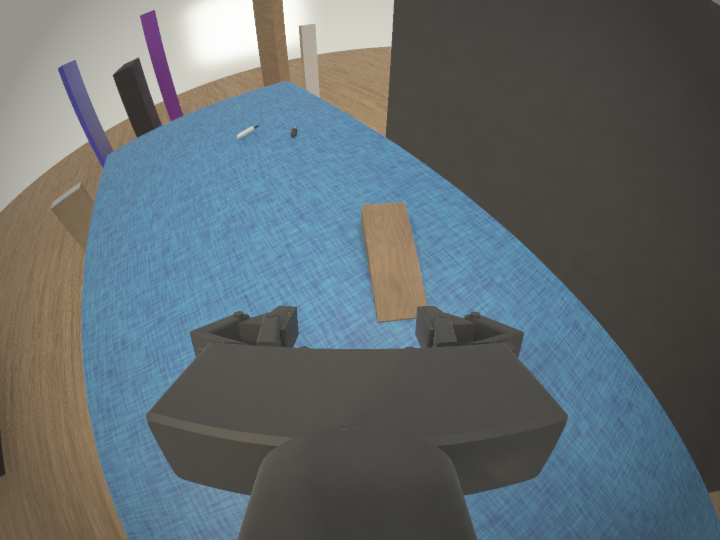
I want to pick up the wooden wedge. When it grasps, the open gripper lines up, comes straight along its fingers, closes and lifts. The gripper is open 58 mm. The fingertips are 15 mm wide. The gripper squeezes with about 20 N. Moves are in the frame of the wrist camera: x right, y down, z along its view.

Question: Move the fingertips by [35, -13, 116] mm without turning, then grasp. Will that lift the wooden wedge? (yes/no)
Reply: yes

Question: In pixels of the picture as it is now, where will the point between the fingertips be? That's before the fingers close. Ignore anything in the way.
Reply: [397, 283]

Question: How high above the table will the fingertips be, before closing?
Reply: 12 mm

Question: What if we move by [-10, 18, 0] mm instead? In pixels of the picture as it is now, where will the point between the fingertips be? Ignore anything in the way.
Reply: [336, 357]

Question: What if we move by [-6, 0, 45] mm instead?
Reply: [348, 308]

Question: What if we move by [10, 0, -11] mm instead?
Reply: [378, 325]

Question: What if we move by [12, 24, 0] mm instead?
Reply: [380, 367]
